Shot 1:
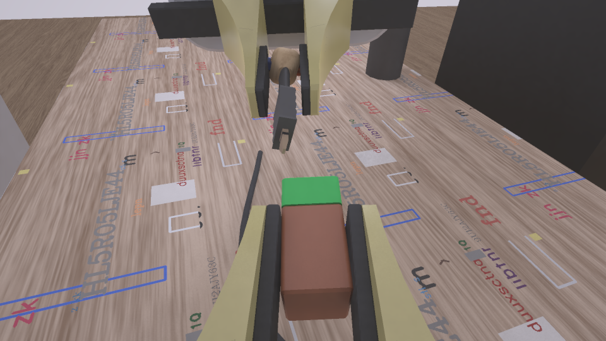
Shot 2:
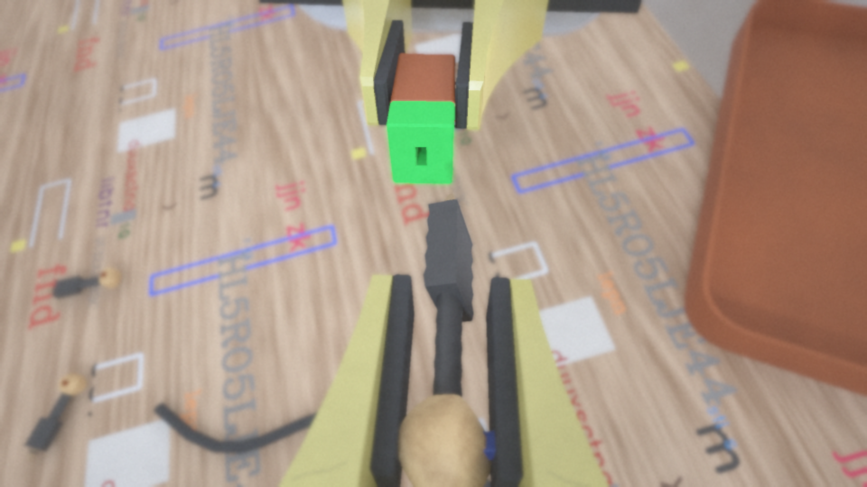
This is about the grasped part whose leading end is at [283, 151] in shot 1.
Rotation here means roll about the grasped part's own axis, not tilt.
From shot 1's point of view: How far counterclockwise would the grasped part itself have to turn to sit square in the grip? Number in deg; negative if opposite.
15
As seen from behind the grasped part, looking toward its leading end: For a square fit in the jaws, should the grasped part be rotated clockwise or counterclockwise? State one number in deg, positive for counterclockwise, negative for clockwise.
-15
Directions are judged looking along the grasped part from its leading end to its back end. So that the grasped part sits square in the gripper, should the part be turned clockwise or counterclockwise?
counterclockwise
